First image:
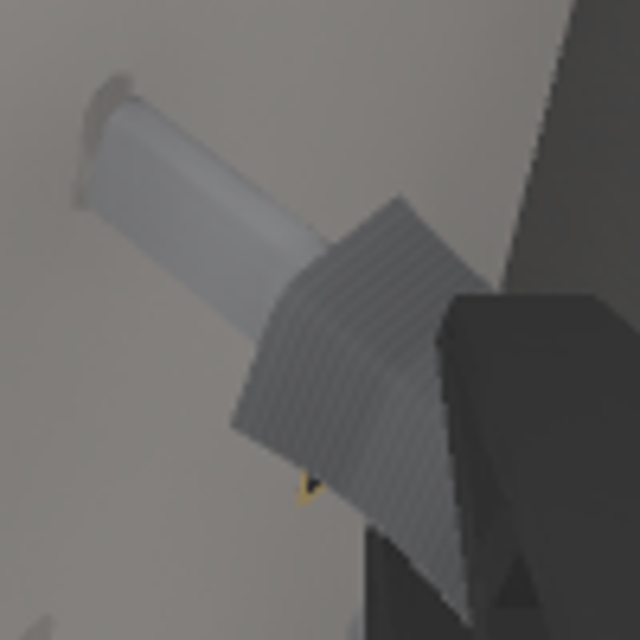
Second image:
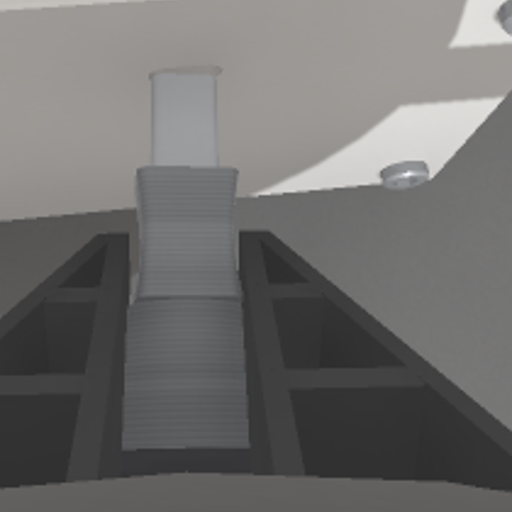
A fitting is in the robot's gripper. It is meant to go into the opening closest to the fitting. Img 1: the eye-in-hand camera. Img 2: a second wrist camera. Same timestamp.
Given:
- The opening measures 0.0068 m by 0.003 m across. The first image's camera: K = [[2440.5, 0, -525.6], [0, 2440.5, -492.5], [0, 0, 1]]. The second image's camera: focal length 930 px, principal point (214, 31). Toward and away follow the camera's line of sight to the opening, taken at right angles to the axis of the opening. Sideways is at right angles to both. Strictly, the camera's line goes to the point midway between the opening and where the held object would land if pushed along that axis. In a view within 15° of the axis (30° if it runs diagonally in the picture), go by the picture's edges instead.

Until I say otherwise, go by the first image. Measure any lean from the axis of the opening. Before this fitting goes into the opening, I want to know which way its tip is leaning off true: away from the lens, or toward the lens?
Toward the lens
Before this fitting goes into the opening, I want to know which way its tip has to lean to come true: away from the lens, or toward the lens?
Away from the lens
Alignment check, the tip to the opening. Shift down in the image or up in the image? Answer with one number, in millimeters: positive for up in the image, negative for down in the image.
0
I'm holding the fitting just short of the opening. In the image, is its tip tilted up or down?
Up
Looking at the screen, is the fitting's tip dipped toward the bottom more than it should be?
No
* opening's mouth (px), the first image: (102, 141)
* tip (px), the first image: (111, 150)
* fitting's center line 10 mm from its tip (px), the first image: (324, 318)
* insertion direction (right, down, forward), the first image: [-0.62, -0.37, 0.69]
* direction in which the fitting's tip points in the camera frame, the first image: [-0.62, -0.46, 0.64]
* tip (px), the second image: (184, 78)
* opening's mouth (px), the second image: (185, 73)
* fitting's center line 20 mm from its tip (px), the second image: (186, 305)
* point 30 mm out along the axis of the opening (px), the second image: (229, 431)
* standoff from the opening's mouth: 0 mm
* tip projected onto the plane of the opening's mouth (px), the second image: (183, 74)
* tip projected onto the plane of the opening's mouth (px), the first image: (102, 144)
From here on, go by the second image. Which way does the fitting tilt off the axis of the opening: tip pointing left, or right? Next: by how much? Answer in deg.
5.8 degrees right
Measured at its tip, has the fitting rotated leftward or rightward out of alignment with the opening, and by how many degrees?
Rightward, 5.8°
